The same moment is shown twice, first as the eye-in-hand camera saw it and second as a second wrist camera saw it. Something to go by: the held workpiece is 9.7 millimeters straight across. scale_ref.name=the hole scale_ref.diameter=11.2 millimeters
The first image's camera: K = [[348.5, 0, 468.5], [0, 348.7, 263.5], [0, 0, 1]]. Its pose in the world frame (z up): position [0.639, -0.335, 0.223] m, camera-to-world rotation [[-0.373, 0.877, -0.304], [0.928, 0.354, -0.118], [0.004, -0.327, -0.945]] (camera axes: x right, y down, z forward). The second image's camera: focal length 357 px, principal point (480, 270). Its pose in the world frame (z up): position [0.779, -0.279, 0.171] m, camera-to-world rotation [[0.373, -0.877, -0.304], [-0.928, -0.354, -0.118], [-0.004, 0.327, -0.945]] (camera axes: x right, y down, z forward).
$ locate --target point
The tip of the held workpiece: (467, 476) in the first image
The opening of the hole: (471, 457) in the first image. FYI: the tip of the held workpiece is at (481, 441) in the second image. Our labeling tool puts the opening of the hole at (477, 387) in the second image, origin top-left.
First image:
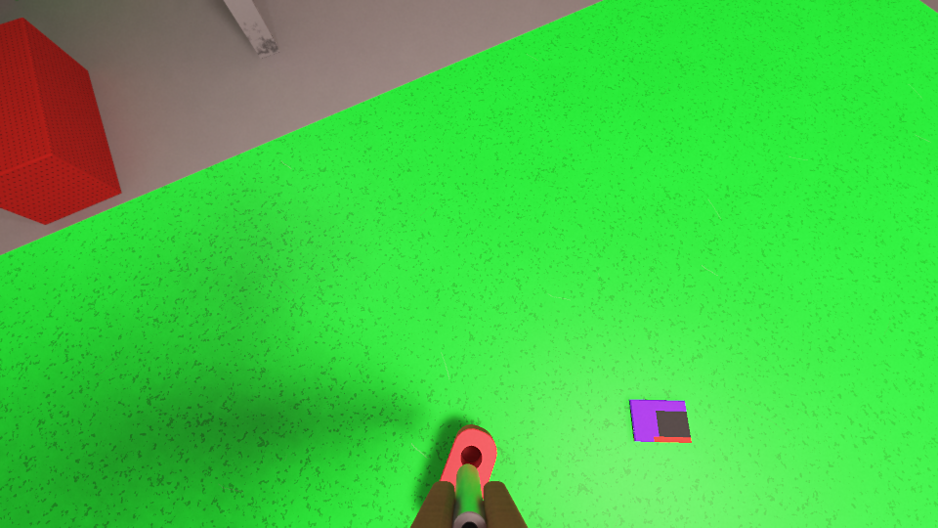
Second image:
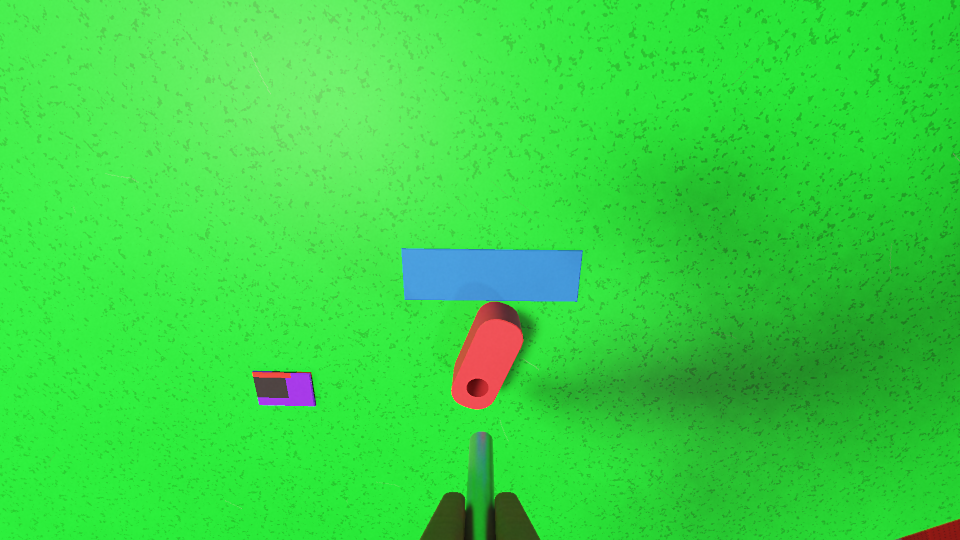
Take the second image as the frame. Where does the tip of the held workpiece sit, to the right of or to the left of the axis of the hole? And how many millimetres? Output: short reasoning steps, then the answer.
Tip at (481, 441), hole at (477, 387)
Gap along the axis ≈ 35.2 mm
Pushed straight in, it lands at (481, 386)
Its miss has a component of 3.8 px to the right
Scale that way ≈ 1.99 px/mm
Offset = 3.8 / 1.99 = 1.9 mm
=> right, 1.9 mm
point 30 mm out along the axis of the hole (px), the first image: (472, 471)
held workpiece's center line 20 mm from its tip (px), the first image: (468, 492)
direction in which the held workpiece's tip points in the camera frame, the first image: [-0.01, 0.30, 0.95]
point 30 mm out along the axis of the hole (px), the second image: (476, 433)
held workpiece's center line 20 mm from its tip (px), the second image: (480, 483)
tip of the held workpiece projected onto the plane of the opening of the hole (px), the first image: (467, 459)

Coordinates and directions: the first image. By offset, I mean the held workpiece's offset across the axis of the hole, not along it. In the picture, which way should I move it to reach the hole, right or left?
right
